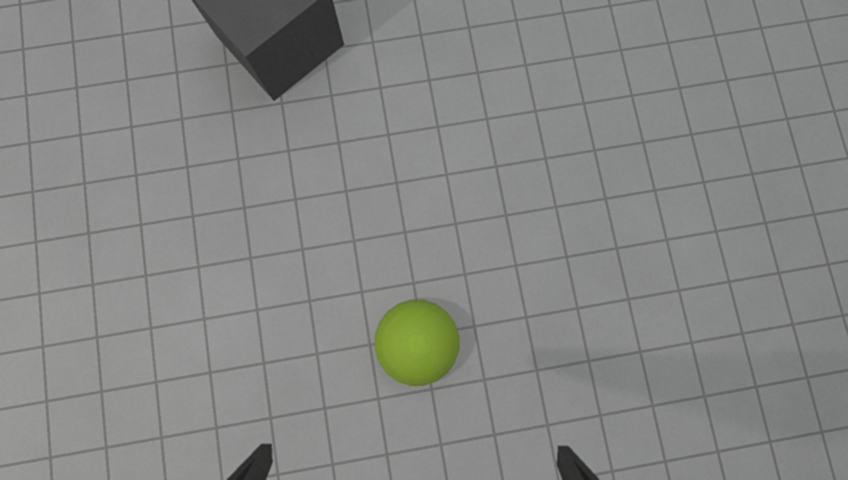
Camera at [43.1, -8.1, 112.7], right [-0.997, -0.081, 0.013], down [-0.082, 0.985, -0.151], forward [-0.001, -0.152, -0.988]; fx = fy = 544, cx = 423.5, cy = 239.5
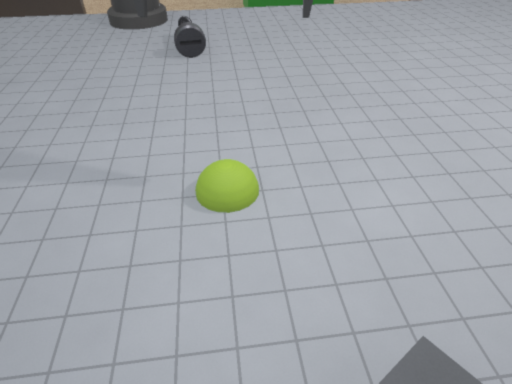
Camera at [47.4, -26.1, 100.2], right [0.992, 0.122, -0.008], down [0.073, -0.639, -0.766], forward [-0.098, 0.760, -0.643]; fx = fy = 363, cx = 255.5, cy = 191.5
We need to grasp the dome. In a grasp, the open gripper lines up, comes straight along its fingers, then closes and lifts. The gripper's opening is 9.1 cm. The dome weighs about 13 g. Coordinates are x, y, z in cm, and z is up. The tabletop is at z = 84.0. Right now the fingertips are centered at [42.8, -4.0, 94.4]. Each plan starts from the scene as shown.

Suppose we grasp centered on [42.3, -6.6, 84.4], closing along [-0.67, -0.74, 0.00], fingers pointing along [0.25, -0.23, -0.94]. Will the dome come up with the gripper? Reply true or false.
true

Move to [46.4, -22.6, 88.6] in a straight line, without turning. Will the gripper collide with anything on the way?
Yes.
